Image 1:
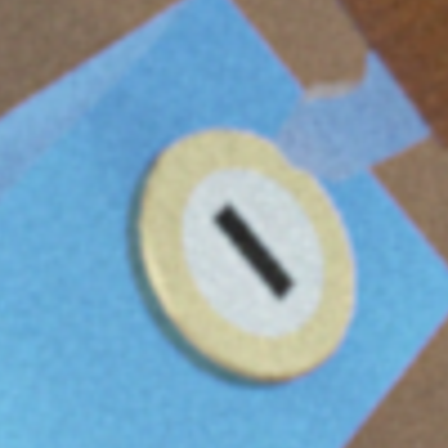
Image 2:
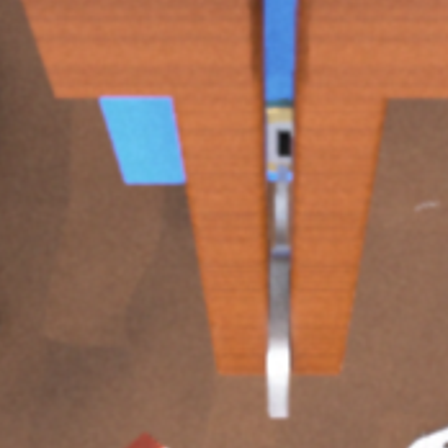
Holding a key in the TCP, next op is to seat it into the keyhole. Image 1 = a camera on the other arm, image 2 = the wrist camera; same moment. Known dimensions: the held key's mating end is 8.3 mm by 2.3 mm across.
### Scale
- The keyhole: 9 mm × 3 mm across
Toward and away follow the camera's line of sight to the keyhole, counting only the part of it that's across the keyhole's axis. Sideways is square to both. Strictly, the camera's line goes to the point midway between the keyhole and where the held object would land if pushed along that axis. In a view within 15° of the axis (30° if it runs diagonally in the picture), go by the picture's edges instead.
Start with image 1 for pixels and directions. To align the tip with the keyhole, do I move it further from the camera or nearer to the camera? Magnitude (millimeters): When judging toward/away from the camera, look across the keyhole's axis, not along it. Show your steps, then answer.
Image 1: tip at (288, 146), keyhole at (253, 251)
Image 2: tip at (282, 169), keyhole at (283, 143)
Let g be the gap along the axis, d the offset away from image 1's camera, and s the offset downward in image 1
s ≈ -6.0 mm
In image 1 it looks 6.3 mm out along the axis: 0.69 g + 0.73 d + 0.01 s = 6.3
In image 2 it looks -0.3 mm across the axis (right is positive): 0.97 d - 0.22 s = -0.3
Solving: g = 11.0 mm, d = -1.7 mm
Final answer: further, 1.7 mm
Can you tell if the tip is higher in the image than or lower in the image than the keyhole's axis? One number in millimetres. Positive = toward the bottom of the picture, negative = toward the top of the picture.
-6.0
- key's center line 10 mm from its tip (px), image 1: (369, 102)
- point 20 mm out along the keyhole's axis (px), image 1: (412, 167)
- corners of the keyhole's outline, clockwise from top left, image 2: (276, 130), (290, 129), (291, 156), (277, 156)
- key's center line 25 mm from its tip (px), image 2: (280, 277)
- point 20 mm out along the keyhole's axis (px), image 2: (283, 224)
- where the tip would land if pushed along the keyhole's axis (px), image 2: (282, 124)
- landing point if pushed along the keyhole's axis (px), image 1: (204, 194)
